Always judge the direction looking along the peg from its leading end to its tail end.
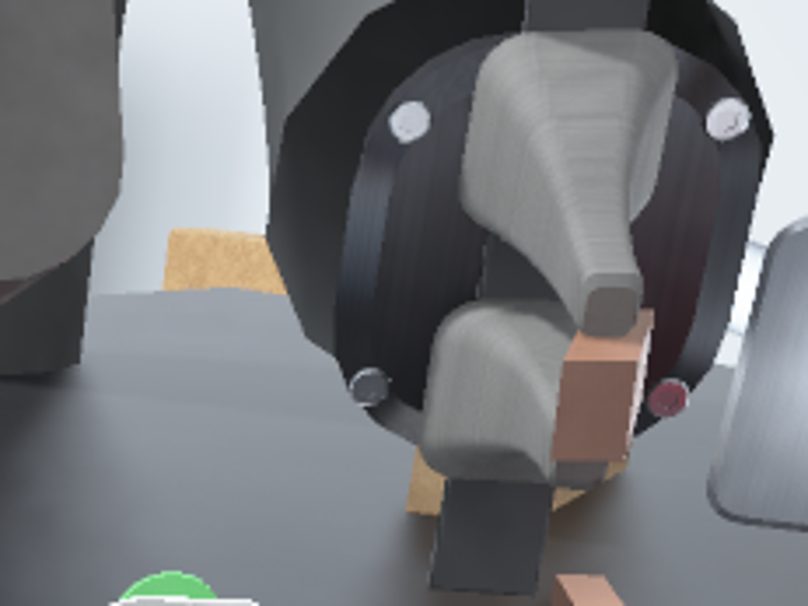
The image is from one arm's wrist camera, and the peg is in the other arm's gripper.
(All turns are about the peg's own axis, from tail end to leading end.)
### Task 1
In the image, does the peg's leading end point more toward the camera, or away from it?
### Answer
Toward
